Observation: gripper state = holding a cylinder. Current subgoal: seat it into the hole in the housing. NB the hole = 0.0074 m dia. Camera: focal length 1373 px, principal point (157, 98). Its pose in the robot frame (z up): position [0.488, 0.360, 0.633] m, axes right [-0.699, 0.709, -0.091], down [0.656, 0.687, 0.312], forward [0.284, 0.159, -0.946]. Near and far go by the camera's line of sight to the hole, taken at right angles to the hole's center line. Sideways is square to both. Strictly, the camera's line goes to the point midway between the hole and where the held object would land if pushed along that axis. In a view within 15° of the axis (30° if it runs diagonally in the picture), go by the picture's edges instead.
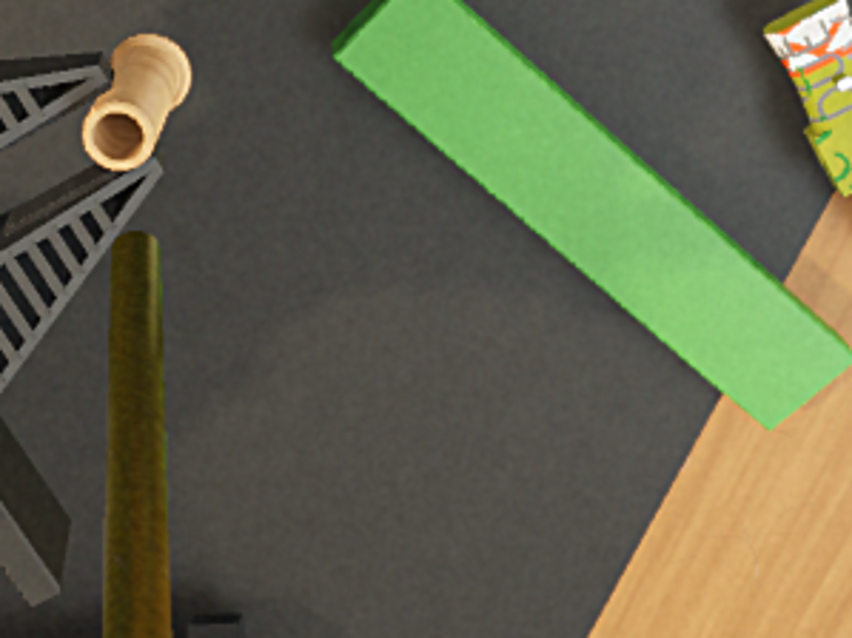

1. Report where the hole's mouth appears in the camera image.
(117, 137)

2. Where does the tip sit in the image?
(135, 250)

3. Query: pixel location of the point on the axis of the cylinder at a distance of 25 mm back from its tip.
(136, 404)

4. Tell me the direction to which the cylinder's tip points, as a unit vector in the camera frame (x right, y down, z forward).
[-0.02, -0.51, 0.86]

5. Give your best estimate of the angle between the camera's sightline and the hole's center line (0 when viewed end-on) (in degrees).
24

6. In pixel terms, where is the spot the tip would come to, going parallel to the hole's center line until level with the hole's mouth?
(180, 131)

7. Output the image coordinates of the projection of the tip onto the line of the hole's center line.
(59, 255)

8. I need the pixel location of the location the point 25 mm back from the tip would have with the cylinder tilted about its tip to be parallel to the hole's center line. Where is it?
(92, 363)

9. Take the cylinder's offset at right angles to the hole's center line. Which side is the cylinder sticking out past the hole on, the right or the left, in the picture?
right

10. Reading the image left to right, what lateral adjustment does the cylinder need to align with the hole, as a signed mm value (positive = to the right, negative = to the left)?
-7.8 mm

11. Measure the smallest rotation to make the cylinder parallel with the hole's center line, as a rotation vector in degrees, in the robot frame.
[14, -1, -1]

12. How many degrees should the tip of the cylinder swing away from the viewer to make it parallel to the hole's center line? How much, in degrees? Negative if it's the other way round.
7

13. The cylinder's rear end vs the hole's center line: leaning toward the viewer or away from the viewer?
Away

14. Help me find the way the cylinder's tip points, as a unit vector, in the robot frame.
[-0.08, -0.23, -0.97]

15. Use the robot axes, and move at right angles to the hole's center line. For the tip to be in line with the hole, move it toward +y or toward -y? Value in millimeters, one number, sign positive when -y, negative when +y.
5.5

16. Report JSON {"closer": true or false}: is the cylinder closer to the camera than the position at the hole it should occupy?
{"closer": true}

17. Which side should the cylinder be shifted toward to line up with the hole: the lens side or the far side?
the far side

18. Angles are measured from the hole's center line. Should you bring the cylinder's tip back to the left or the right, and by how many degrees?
The right, 13°

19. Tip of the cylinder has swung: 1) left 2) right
1
